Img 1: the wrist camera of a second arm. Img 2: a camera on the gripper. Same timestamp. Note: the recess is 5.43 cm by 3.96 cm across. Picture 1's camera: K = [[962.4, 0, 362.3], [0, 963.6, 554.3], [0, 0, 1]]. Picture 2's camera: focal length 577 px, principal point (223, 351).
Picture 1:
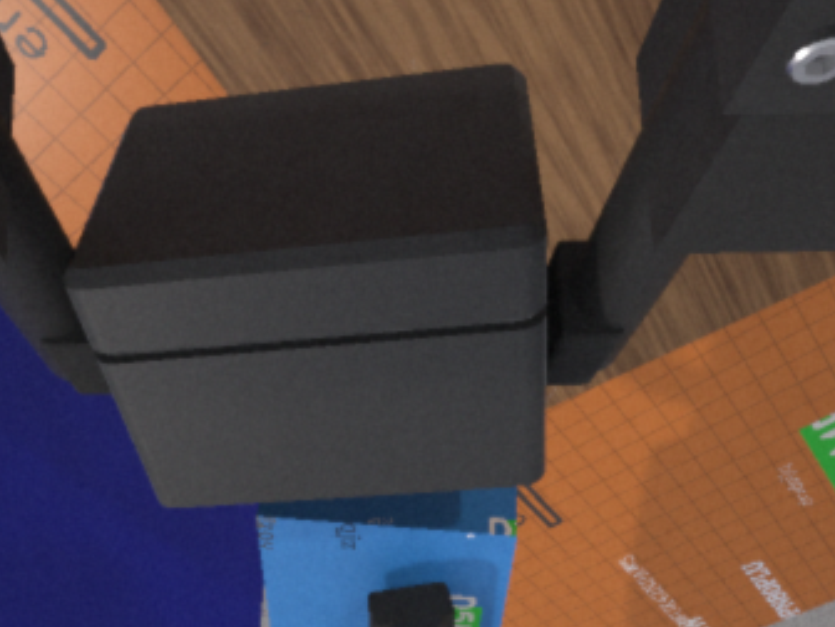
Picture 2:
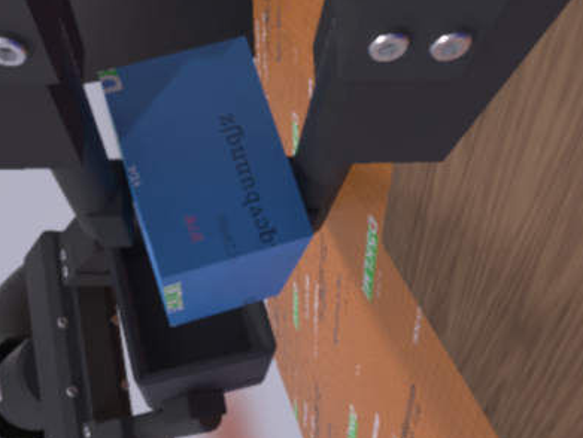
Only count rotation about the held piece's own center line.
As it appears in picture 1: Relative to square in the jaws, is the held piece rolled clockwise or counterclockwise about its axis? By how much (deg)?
clockwise, 16 degrees
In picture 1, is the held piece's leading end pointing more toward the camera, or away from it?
toward
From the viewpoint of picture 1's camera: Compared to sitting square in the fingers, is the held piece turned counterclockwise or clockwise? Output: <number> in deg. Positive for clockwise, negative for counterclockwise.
+16
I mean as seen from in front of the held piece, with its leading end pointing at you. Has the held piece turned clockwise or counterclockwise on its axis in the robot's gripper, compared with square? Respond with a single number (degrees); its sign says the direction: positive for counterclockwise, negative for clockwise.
-16
